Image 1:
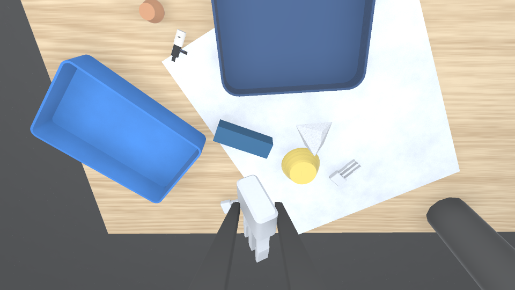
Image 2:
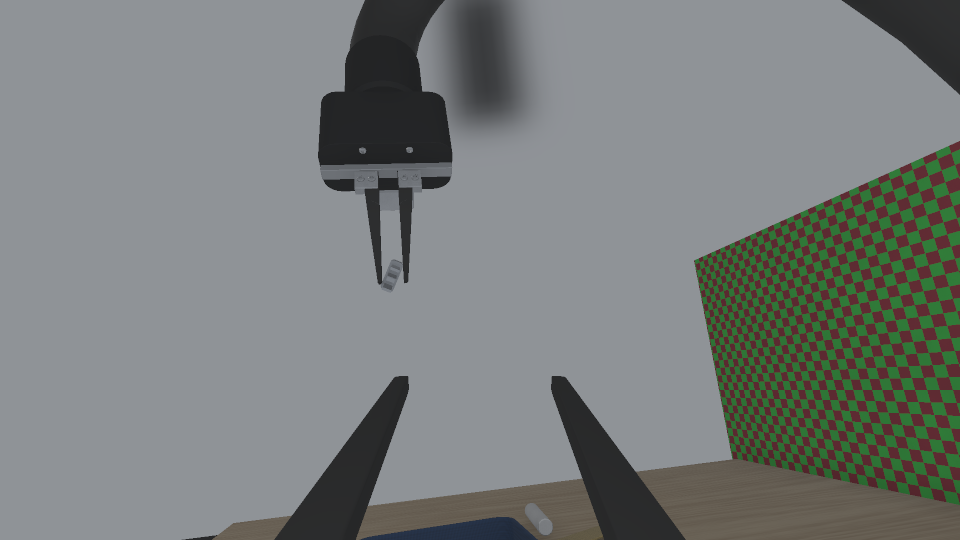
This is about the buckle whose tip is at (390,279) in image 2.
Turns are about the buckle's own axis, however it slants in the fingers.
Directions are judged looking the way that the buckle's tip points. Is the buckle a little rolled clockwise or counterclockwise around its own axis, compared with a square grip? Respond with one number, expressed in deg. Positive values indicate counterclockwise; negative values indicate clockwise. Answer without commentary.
25
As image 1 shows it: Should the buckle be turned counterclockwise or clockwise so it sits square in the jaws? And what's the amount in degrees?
25° clockwise
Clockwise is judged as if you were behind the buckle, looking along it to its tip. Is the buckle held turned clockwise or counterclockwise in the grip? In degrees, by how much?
25° counterclockwise
